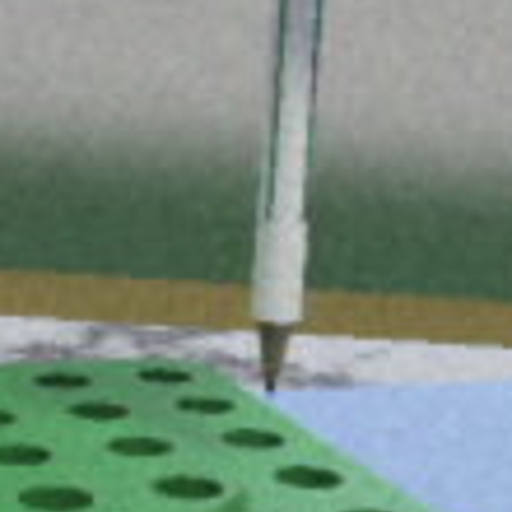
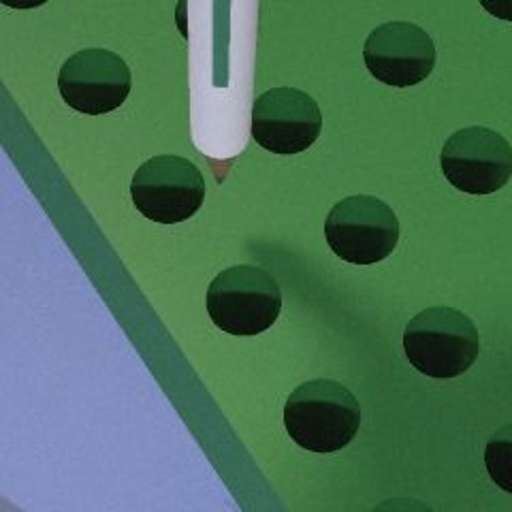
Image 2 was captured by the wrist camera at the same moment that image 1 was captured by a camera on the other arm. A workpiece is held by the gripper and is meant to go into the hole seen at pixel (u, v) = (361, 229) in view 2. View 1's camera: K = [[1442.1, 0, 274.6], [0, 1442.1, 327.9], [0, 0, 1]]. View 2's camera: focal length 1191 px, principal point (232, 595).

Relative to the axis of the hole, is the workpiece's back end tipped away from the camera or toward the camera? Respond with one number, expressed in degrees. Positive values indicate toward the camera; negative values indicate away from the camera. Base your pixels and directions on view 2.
1
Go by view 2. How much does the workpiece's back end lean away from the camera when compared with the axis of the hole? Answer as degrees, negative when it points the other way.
-1
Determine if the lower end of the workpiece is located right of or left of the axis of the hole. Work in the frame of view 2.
left
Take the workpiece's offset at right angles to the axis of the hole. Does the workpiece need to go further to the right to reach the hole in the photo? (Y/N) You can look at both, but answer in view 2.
Y
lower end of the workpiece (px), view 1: (269, 396)
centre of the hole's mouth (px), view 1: (139, 446)
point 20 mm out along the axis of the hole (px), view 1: (146, 322)
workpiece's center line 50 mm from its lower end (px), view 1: (293, 65)
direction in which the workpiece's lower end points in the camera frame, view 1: [-0.07, 0.98, 0.20]
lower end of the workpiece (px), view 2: (219, 181)
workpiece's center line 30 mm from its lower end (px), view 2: (222, 40)
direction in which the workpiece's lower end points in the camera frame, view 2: [-0.02, 0.16, 0.99]
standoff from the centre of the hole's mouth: 10.6 mm
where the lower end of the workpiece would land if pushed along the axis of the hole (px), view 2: (219, 220)
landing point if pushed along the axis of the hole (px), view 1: (264, 462)
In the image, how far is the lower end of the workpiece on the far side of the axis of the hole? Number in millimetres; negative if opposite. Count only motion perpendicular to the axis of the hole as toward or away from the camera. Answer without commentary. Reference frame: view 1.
-4.2
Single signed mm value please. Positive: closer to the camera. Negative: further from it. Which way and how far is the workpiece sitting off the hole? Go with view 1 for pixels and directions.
4.2
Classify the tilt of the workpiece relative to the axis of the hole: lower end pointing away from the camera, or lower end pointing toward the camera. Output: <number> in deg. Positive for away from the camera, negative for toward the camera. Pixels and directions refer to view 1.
-1
